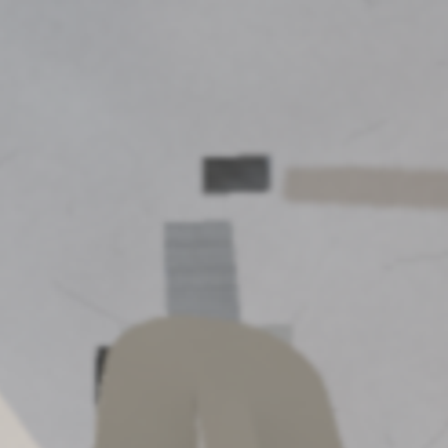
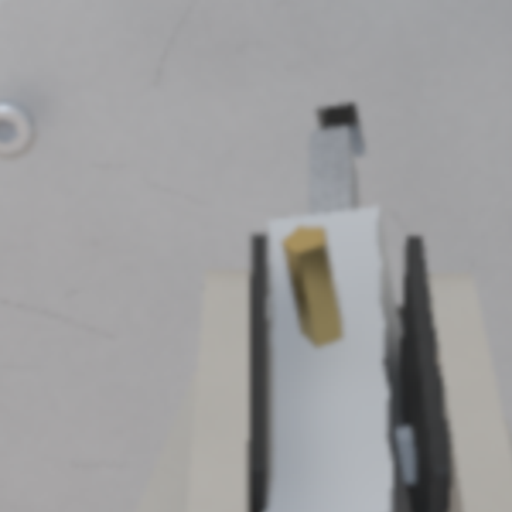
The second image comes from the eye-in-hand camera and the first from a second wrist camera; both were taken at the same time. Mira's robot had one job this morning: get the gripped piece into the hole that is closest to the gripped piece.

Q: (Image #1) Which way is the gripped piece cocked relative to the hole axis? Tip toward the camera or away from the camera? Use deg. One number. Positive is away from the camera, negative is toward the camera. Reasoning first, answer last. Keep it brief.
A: If it were straight, the gripped piece would be seen about 33° from end-on
It's seen about 34° from end-on
Its rear end leans 34 - 33 = 1° away from the camera, so its tip points toward the camera
Answer: -1
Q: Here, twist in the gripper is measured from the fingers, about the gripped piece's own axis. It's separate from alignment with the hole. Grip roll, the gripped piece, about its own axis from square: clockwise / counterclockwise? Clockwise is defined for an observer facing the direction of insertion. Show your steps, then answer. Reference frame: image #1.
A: Across its tip, its midline runs from (163, 238) to (231, 236)
Square in the fingers, that would run from (163, 233) to (231, 242)
So it's rolled about 11° counterclockwise
Answer: Counterclockwise
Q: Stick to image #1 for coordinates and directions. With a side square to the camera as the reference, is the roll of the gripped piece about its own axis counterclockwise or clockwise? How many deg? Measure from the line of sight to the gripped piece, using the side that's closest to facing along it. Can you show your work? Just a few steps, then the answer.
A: Across its tip, its midline runs from (163, 238) to (231, 236)
Square to the camera, that would run from (163, 239) to (231, 235)
So it's rolled about 2° clockwise
Answer: Clockwise, 2 deg
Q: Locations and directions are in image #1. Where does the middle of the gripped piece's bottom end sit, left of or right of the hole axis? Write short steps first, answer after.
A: Tip at (197, 237), hole at (236, 174)
Gap along the axis ≈ 8.1 mm
Pushed straight in, it lands at (193, 180)
Its miss has a component of 43.6 px left
Scale that way ≈ 13.08 px/mm
Offset = 43.6 / 13.08 = 3.3 mm
Answer: Left
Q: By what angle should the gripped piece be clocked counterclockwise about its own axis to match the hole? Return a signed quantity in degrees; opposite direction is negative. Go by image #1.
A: 2
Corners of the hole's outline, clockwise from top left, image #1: (201, 157), (271, 154), (272, 191), (202, 195)
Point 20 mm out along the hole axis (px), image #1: (253, 326)
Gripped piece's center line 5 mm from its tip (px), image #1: (200, 277)
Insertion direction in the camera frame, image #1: [0.03, -0.45, 0.89]
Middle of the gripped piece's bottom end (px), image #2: (333, 153)
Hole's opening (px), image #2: (341, 132)
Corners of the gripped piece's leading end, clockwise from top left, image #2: (309, 129), (347, 124), (357, 177), (319, 182)
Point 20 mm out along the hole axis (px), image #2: (351, 279)
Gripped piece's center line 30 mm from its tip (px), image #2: (338, 412)
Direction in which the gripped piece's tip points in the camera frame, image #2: [0.05, -0.46, 0.89]
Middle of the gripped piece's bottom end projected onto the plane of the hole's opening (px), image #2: (330, 99)
